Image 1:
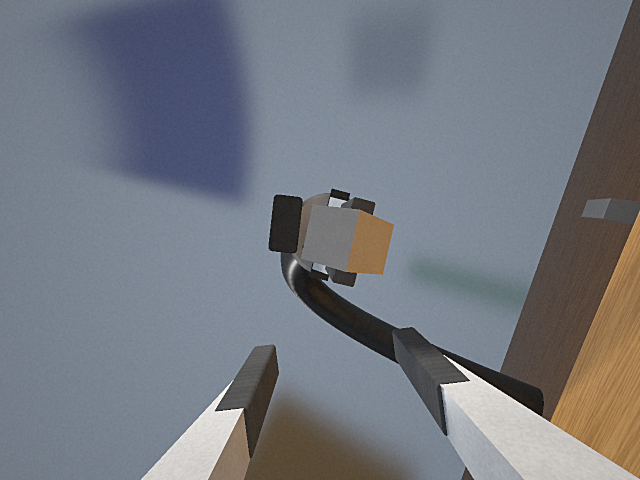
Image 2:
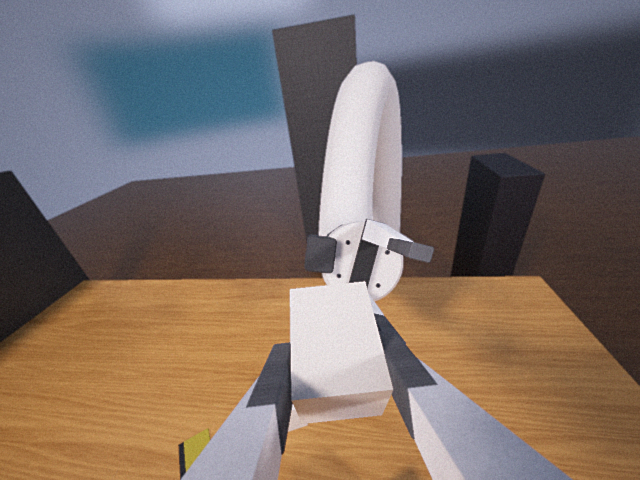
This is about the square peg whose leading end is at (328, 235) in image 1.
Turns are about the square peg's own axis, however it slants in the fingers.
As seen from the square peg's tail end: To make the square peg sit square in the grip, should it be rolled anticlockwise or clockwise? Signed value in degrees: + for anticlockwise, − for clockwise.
3
